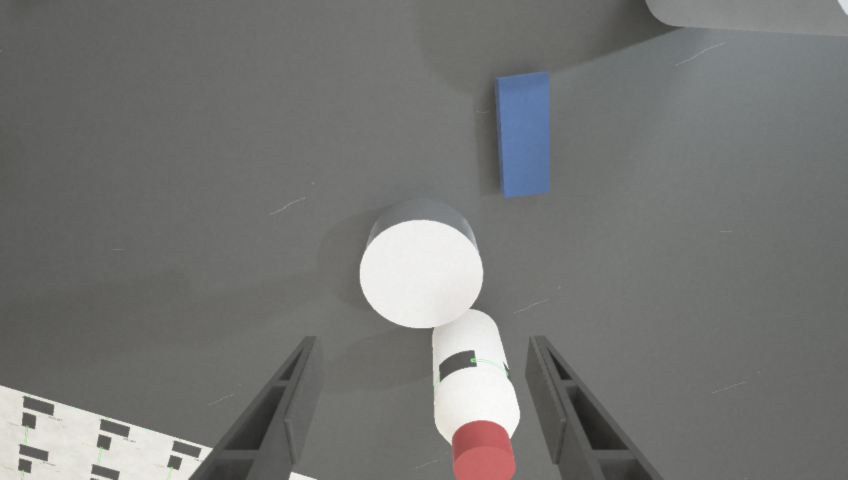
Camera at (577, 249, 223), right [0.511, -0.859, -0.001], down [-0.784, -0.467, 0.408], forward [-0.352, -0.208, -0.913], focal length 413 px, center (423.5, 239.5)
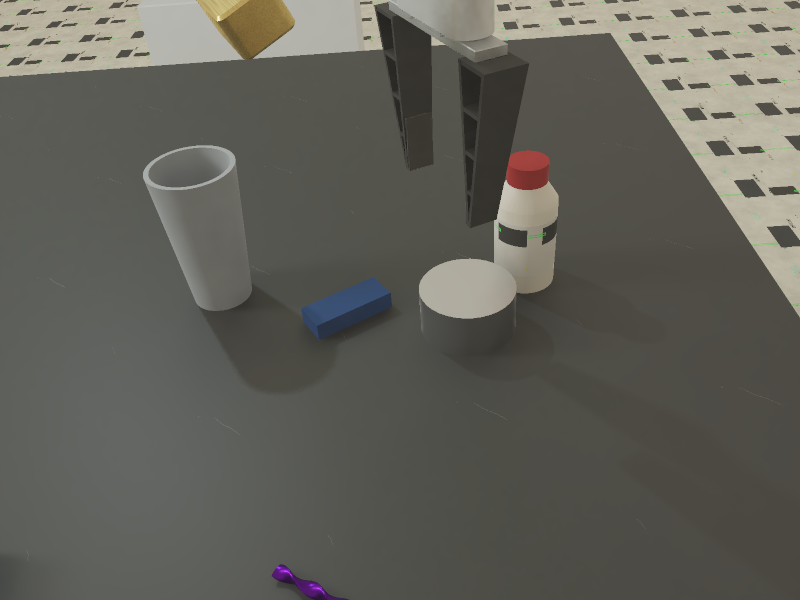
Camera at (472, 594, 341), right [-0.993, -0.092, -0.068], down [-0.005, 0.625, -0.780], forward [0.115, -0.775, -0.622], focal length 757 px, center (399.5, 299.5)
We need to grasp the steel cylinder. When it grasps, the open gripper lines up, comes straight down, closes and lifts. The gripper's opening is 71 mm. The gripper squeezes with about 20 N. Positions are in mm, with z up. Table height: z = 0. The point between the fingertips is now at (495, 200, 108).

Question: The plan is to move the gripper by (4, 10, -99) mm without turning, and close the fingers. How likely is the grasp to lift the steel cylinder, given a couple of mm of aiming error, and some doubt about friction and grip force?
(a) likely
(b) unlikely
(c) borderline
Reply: c

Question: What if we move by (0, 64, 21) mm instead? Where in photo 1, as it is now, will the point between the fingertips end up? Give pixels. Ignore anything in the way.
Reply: (221, 311)

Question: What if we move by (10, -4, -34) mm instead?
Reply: (446, 288)
